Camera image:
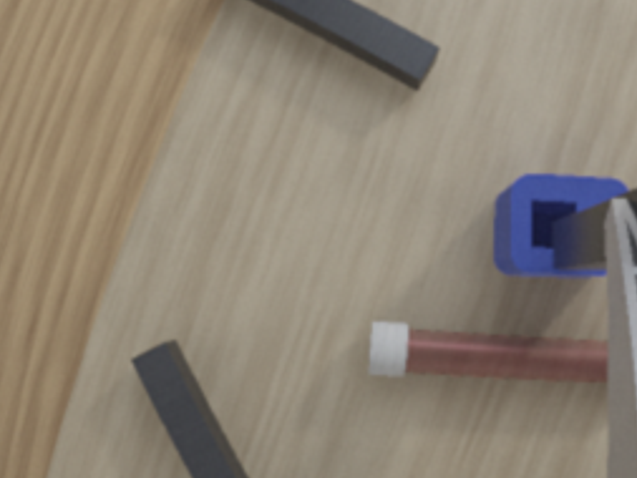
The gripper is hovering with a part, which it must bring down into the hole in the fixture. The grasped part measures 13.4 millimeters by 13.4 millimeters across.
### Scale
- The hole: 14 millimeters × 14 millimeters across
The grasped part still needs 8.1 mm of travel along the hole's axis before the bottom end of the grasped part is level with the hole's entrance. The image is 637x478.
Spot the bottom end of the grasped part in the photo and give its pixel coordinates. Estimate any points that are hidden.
(574, 246)
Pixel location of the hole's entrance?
(554, 224)
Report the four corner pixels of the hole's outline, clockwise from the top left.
(531, 200), (577, 202), (576, 249), (530, 247)
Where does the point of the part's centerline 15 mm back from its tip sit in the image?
(591, 242)
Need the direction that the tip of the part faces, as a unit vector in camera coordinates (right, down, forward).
[0.00, 0.08, 1.00]
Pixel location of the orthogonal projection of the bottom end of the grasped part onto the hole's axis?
(561, 221)
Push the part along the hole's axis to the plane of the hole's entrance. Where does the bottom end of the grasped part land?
(567, 248)
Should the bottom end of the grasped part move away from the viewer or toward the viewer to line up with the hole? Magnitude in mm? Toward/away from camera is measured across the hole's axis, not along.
2 mm toward
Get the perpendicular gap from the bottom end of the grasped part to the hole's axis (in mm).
8
